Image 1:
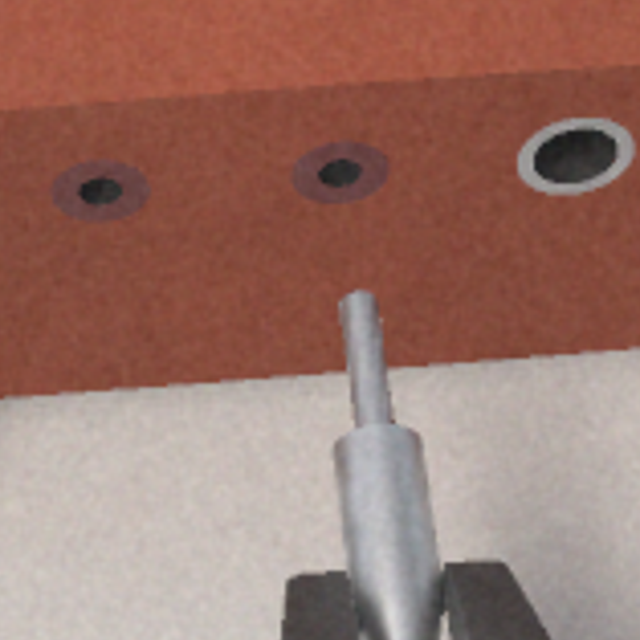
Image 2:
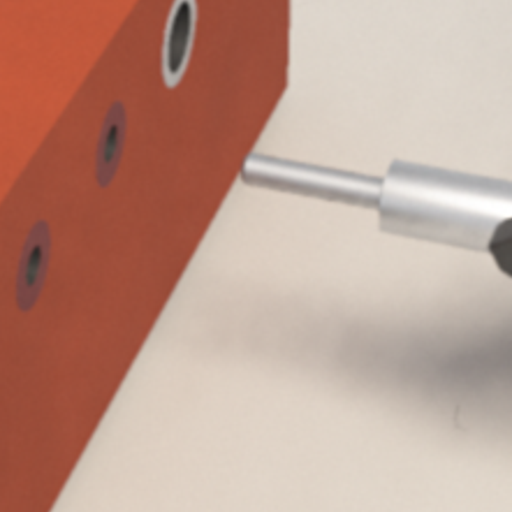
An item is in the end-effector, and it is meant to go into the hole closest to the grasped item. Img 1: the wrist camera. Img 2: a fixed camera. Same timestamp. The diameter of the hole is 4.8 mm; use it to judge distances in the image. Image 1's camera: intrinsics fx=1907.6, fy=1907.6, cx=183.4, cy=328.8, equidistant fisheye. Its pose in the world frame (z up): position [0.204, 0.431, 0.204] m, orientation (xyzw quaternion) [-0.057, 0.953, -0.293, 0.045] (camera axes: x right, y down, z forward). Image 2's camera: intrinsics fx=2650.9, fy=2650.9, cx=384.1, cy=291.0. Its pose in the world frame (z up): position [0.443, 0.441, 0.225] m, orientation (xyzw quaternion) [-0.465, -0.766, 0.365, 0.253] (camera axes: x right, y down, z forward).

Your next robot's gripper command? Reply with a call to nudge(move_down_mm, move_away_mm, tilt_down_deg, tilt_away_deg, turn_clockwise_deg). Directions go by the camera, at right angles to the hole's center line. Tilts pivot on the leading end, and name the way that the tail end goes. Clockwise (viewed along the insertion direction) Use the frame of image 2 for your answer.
nudge(0.3, 0.2, 0, 0, 0)
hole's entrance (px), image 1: (340, 173)
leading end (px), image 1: (357, 298)
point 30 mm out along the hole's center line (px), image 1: (371, 407)
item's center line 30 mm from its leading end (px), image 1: (391, 555)
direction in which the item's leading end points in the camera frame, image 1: [-0.06, -0.82, 0.57]
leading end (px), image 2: (243, 167)
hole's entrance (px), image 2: (110, 144)
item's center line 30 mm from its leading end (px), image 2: (485, 214)
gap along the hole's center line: 17.0 mm
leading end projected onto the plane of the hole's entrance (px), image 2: (110, 141)
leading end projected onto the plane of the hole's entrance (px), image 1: (340, 171)
